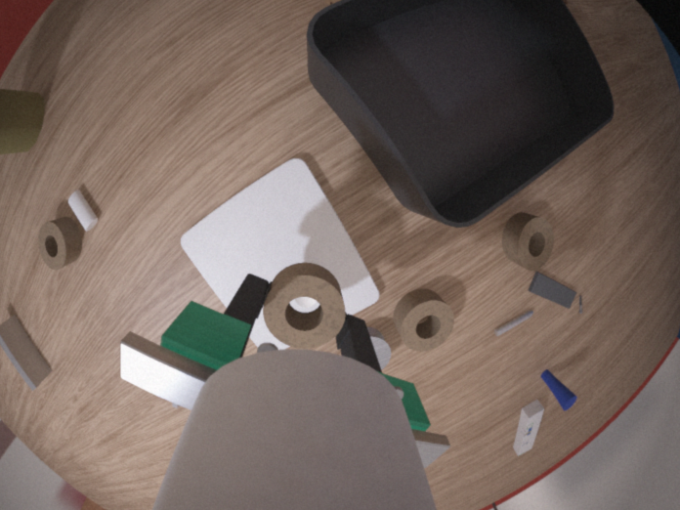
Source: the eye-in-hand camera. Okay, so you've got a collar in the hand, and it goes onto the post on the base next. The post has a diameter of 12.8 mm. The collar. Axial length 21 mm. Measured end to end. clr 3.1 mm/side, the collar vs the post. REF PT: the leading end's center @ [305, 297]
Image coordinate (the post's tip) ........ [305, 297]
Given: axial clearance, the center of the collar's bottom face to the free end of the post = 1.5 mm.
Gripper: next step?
It's lined up and straight, so guide it straight on.
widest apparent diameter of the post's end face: 23 px
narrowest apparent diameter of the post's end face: 20 px
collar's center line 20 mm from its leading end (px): [304, 313]
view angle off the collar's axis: 24 deg
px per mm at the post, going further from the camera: 1.6
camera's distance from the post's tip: 15.5 cm
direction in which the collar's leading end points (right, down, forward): [0.00, -0.42, 0.91]
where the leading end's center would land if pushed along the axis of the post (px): [305, 296]
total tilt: 0 deg
